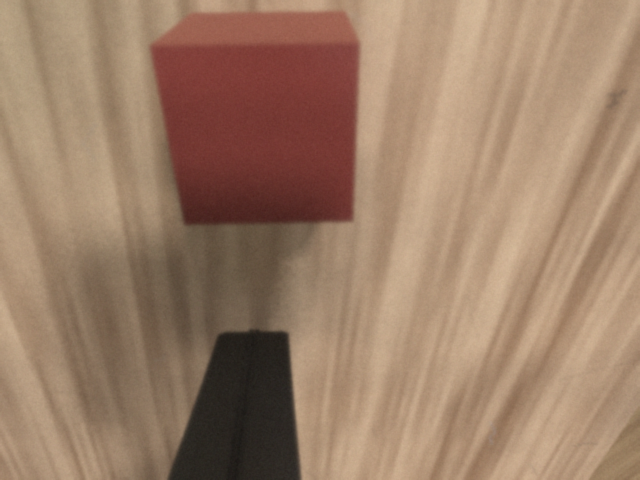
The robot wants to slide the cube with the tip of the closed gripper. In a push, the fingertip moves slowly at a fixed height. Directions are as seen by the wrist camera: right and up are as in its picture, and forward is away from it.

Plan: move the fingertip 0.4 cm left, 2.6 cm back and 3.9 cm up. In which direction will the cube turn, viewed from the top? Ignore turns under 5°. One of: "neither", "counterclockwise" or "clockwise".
clockwise

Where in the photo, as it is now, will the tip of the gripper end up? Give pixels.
(211, 136)

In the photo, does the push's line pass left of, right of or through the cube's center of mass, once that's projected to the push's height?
Left of it

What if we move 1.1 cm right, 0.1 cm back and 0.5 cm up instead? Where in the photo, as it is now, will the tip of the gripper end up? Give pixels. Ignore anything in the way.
(305, 319)

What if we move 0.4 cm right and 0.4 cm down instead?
(274, 362)

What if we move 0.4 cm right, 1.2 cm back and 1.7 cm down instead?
(267, 445)

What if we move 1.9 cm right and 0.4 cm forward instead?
(342, 338)
